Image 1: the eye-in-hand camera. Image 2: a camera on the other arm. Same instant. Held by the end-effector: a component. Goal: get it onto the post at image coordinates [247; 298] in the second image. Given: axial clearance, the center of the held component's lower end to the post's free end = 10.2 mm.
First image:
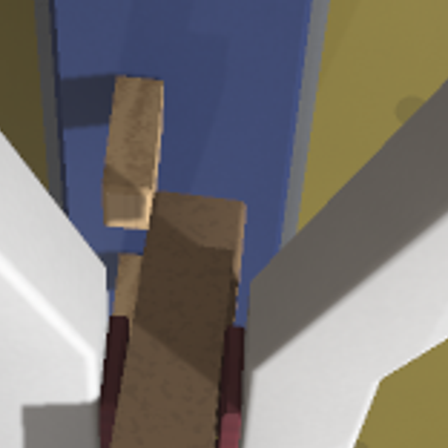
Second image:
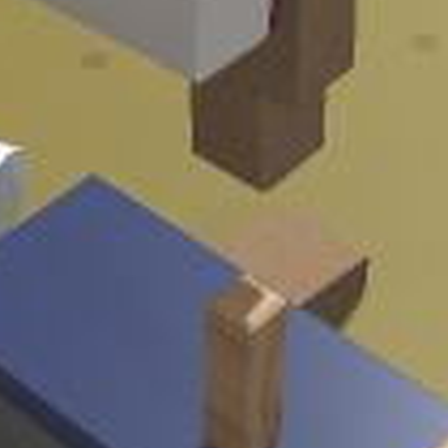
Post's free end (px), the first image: [126, 211]
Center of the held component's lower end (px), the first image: [198, 232]
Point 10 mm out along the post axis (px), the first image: [120, 270]
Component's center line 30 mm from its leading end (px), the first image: [169, 440]
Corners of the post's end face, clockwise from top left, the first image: [106, 192], [146, 196], [146, 228], [107, 225]
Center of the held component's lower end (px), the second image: [258, 149]
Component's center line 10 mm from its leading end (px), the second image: [257, 71]
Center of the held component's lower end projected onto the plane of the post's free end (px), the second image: [255, 223]
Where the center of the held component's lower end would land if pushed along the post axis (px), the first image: [202, 171]
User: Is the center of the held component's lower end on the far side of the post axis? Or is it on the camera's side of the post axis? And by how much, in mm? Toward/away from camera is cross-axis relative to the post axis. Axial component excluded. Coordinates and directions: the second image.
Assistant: Far side, 10.7 mm
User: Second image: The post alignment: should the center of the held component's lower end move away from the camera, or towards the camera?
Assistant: Towards
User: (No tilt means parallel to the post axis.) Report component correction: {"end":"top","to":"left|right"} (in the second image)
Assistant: {"end":"top","to":"right"}
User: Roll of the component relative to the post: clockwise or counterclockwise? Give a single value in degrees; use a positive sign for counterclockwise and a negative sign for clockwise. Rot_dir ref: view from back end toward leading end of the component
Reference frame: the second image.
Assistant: 0.0
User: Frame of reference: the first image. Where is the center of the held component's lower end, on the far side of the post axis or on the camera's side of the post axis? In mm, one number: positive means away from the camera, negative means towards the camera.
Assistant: -6.9
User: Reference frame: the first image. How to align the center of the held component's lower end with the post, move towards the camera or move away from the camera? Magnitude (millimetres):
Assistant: Away, 6.9 mm
